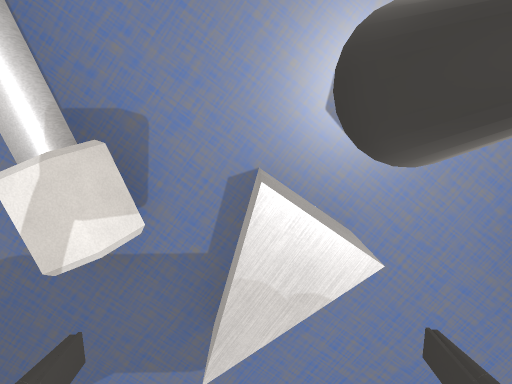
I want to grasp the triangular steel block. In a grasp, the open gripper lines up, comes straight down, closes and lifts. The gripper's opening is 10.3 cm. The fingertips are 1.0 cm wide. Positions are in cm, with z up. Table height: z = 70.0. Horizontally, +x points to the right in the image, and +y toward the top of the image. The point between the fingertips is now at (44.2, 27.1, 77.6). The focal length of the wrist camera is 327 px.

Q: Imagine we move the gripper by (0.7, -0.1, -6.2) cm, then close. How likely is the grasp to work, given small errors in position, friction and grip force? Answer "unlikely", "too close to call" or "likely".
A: too close to call

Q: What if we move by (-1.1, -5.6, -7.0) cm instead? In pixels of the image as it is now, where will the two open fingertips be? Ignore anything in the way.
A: (139, 354) and (328, 351)

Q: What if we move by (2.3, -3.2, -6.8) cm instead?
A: (200, 316) and (395, 313)

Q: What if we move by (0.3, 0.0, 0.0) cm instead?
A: (93, 346) and (432, 342)

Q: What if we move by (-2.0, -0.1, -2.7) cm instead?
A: (69, 303) and (336, 300)

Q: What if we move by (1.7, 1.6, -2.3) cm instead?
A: (158, 266) and (442, 263)

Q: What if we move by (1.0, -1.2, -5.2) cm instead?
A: (164, 296) and (385, 293)
